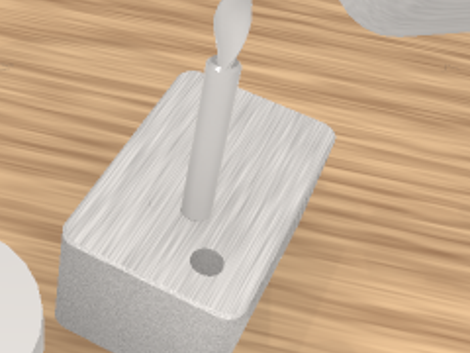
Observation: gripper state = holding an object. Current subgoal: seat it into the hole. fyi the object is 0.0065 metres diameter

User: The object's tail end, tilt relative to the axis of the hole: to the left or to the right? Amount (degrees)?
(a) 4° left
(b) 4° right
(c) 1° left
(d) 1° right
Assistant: a

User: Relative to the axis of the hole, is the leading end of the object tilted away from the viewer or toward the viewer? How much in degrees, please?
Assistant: Toward, 12°

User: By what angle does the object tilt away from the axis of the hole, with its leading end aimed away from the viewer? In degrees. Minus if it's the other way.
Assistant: -12

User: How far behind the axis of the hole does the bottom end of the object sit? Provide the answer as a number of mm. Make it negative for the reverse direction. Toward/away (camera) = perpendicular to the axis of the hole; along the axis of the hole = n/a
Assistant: +9.7
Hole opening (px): [207, 262]
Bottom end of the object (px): [195, 214]
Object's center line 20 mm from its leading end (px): [211, 130]
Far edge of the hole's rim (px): [210, 249]
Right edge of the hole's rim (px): [224, 267]
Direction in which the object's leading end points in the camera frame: [-0.07, 0.78, 0.62]
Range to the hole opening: 16.6 cm
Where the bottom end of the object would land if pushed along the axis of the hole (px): [193, 220]
